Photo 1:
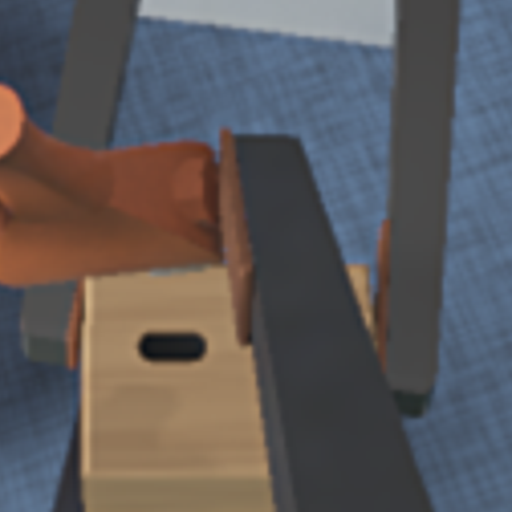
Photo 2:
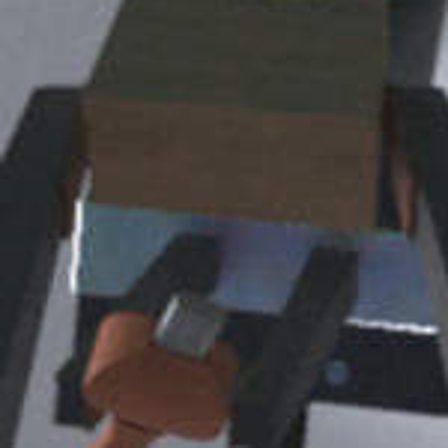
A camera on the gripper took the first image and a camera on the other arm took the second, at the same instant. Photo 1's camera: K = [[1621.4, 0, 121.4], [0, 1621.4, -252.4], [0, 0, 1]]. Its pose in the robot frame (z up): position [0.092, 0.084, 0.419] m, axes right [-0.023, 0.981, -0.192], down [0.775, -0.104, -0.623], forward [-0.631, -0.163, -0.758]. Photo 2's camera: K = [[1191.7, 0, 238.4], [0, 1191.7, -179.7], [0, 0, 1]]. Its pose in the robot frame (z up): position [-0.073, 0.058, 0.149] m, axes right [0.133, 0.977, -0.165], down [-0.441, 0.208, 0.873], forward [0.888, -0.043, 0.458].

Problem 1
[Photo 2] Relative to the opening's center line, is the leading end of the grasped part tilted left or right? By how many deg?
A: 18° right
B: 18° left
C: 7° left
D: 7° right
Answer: A
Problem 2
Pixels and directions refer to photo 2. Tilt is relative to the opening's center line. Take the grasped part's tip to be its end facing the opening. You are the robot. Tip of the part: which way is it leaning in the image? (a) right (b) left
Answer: a
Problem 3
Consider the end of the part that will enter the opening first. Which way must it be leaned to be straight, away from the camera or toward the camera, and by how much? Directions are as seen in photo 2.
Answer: Away from the camera, 15°
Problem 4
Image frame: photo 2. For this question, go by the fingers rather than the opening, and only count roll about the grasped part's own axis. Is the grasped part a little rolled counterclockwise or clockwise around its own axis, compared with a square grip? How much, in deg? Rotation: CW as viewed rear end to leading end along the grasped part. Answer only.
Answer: 2° counterclockwise
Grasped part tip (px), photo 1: (179, 259)
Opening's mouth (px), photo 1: (172, 346)
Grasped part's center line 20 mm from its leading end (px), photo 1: (104, 214)
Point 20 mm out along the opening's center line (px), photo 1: (178, 275)
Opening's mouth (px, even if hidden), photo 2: (191, 159)
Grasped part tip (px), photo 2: (201, 306)
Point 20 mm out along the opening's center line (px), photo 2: (199, 284)
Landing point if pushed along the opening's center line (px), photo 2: (191, 159)
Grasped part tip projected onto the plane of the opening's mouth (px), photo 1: (172, 347)
